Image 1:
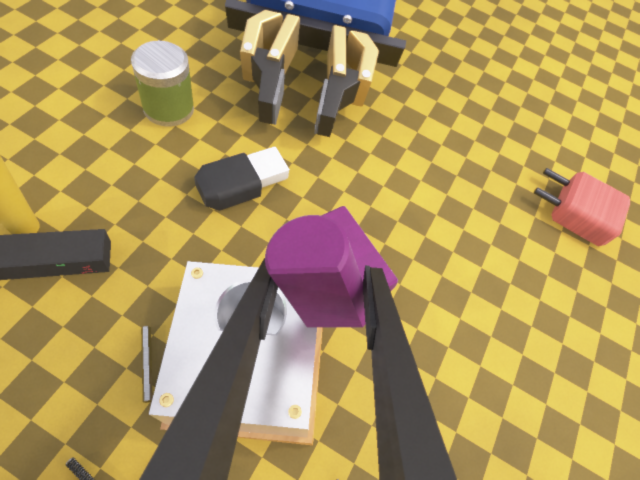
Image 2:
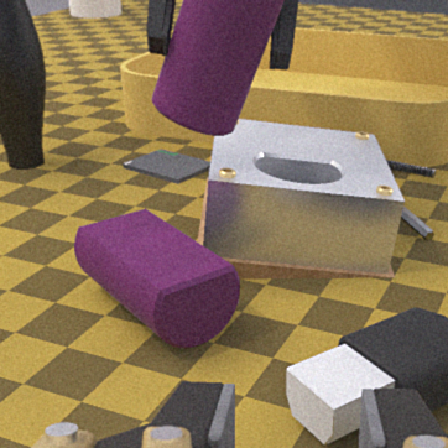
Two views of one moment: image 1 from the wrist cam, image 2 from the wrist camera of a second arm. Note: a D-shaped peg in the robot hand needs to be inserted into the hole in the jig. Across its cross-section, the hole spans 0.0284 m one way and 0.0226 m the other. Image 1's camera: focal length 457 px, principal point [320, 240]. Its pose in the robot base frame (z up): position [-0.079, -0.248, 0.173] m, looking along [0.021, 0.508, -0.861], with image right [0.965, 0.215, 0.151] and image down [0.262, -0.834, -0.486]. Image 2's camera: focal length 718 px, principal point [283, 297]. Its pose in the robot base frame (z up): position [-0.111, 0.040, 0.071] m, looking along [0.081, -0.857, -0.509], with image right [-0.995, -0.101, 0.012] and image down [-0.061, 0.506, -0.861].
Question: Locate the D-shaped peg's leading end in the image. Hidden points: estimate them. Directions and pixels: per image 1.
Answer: [336, 310]
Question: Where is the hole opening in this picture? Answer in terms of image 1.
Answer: [250, 311]
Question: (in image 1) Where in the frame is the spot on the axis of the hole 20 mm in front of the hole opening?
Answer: [245, 292]
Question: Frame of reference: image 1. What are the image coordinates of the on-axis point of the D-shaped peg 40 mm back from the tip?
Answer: [312, 262]
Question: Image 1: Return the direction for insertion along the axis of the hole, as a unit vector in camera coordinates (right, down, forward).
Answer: [-0.03, 0.50, 0.87]
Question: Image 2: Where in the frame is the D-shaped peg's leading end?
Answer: [192, 117]
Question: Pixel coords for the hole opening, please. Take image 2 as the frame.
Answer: [299, 166]
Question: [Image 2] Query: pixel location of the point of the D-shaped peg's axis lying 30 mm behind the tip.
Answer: [225, 23]
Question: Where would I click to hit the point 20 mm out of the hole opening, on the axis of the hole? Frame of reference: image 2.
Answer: [308, 105]
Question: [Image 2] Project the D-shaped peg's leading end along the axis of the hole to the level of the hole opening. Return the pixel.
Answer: [189, 153]
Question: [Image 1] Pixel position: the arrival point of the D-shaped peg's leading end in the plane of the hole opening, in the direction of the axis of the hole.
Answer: [334, 320]
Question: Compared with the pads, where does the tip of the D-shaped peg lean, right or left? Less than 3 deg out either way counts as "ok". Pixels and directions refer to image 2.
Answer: Left
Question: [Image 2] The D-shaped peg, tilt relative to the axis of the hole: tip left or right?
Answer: Left
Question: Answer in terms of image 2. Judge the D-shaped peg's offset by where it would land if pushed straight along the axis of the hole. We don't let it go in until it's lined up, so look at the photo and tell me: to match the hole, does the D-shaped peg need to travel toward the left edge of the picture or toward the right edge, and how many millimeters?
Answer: Toward the right edge, 35 mm
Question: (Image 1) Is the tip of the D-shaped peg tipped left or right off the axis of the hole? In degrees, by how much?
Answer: Right, 15 deg
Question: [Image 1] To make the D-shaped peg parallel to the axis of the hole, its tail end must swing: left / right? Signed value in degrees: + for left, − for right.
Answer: -15
